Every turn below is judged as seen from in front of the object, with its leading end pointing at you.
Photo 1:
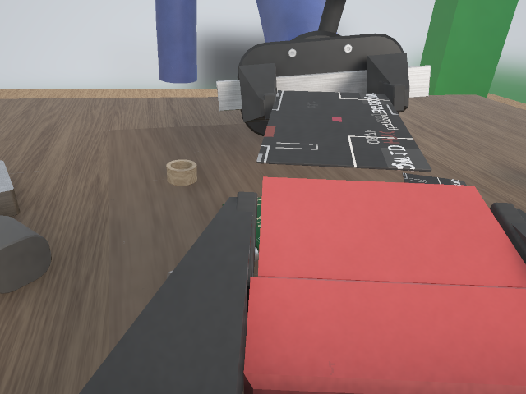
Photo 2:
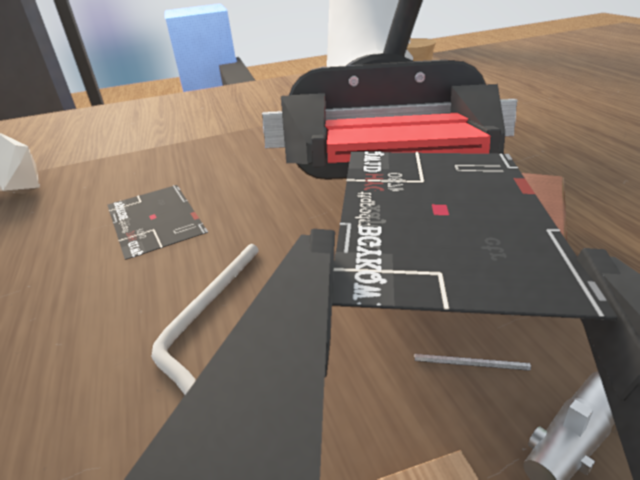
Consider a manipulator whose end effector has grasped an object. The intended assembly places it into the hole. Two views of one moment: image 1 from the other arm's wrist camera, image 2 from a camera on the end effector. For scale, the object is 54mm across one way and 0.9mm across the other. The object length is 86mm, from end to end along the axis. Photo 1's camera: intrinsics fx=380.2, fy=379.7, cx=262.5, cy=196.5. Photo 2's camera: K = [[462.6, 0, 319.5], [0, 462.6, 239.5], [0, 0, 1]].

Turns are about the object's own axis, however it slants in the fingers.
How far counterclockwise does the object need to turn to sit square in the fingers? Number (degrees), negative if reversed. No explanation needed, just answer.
5
